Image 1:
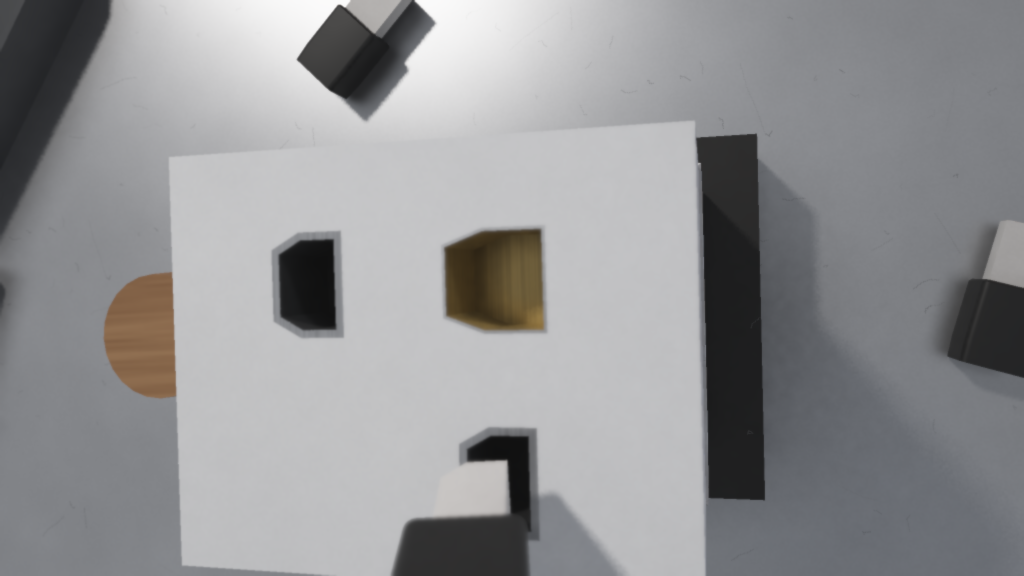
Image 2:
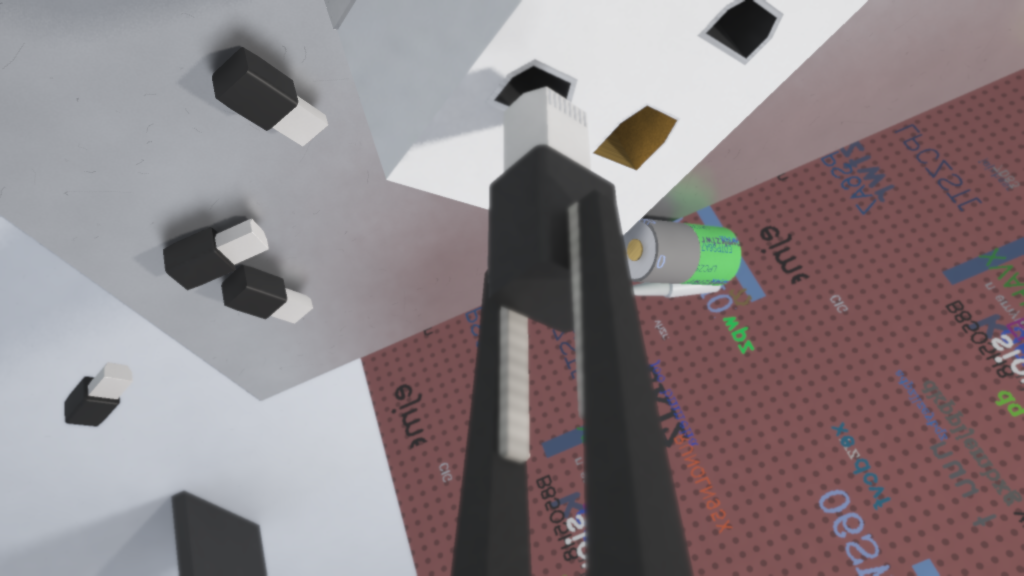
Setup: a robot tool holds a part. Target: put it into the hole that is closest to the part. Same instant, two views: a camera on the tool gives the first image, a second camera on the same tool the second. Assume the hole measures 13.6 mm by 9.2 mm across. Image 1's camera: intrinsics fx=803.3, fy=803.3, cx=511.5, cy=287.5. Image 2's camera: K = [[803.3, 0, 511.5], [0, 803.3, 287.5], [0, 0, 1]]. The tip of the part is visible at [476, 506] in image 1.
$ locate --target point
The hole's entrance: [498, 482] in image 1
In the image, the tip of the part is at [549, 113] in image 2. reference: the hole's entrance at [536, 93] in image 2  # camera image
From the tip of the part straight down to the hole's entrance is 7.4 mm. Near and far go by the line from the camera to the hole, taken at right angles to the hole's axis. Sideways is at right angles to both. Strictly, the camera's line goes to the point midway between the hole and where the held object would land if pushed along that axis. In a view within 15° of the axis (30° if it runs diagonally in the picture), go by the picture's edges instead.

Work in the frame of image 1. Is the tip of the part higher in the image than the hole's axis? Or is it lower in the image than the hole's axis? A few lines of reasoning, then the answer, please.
Leading end at [476, 506], hole at [498, 482]
Gap along the axis ≈ 7.4 mm
Pushed straight in, it lands at [491, 491]
Its miss has a component of 9.5 px toward the bottom of the picture
Scale that way ≈ 6.98 px/mm
Offset = 9.5 / 6.98 = 1.4 mm
Final answer: lower
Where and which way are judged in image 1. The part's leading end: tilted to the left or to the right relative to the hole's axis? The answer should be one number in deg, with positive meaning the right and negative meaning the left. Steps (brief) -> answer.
Leading end at [476, 506]
10 mm back along its center line: [472, 548]
If it were straight, that would be at [453, 530]
The difference has a component of 17.4 px to the right
At about 7.9 px/mm, that's 17.4 / 7.9 = 2.2 mm
Its tail end leans asin(2.2 / 10) = 13° that way, so its leading end points to the left
Final answer: -13
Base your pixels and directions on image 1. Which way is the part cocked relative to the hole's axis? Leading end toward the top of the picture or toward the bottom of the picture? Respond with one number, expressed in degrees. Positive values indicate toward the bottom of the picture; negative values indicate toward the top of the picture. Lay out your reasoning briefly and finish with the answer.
Leading end at [476, 506]
10 mm back along its center line: [472, 548]
If it were straight, that would be at [453, 530]
The difference has a component of 18.7 px toward the bottom of the picture
At about 8.17 px/mm, that's 18.7 / 8.17 = 2.3 mm
Its tail end leans asin(2.3 / 10) = 13° that way, so its leading end points toward the top of the picture
Final answer: -13
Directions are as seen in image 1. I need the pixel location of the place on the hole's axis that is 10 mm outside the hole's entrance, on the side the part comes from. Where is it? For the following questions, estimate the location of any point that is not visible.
[479, 502]
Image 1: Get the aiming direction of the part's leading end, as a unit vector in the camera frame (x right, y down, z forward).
[0.01, -0.25, 0.97]
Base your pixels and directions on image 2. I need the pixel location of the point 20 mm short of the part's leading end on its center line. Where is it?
[552, 203]
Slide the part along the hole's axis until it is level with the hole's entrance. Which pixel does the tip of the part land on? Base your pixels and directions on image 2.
[535, 86]
